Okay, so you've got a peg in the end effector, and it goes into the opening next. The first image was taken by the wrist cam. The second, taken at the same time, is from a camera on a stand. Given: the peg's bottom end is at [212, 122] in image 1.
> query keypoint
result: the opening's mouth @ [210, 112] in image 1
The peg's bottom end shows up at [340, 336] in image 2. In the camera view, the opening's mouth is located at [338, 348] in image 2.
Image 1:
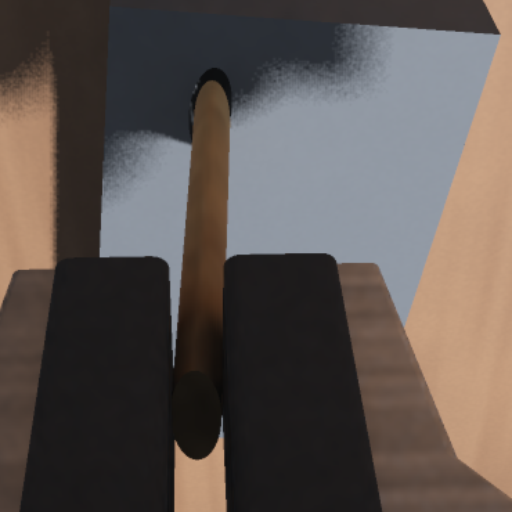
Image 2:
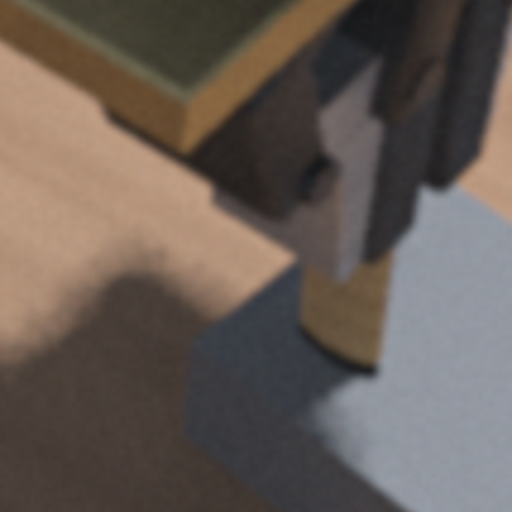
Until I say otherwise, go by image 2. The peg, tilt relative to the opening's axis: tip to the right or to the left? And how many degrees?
2° right
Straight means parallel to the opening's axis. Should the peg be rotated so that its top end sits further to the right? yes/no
yes
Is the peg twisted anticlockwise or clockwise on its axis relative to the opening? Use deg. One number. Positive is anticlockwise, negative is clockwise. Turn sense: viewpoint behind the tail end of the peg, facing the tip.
6
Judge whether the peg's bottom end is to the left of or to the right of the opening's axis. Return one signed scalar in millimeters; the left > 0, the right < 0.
0.0
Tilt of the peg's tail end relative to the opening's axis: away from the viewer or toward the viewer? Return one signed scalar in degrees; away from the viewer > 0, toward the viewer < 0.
-3
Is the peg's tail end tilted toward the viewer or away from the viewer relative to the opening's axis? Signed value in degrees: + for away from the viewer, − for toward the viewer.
-3
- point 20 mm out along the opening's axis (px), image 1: [215, 258]
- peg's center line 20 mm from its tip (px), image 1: [203, 273]
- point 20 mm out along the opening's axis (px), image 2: [359, 221]
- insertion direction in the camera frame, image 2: [-0.08, 0.64, 0.76]
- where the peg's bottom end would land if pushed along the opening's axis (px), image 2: [339, 346]
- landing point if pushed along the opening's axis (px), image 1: [211, 111]
